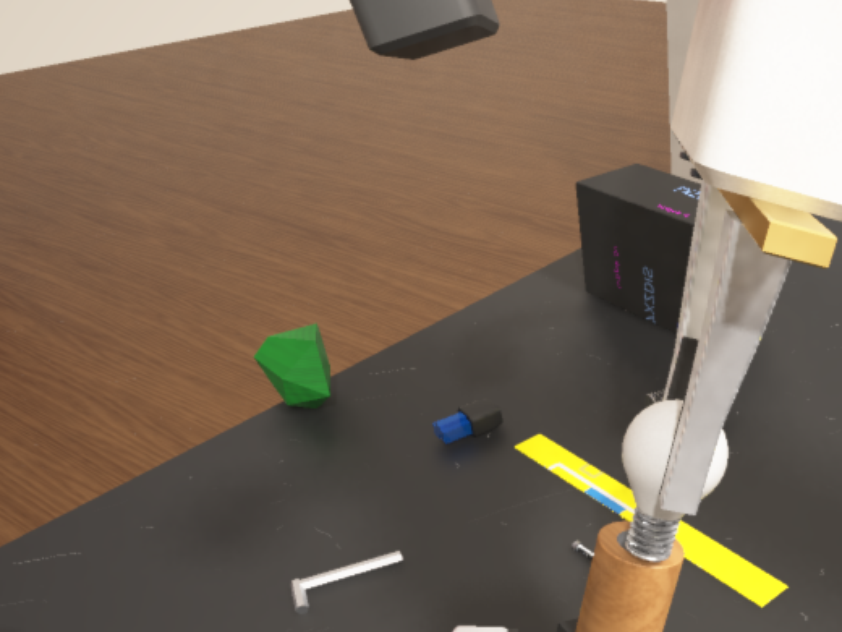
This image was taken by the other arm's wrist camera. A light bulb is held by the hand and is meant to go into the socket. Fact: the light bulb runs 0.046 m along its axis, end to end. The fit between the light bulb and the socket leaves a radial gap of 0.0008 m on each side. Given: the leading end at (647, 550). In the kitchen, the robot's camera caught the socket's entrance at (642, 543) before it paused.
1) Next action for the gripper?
Swing the light bulb's back end 2.6° toward the viewer, pivoting on its leading end. Shift the light bulb 2 mm to the left and 10 mm away from the viewer. Then push it straight in.

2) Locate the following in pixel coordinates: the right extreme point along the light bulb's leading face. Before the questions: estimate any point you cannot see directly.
(669, 556)

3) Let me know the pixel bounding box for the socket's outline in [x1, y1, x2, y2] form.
[616, 529, 666, 556]

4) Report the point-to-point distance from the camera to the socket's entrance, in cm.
26.7 cm

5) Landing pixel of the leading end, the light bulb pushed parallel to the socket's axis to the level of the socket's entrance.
(644, 560)

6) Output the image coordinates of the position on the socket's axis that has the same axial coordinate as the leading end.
(644, 533)

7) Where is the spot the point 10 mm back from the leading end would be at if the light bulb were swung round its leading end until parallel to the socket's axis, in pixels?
(655, 521)

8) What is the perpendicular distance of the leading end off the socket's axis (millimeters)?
10
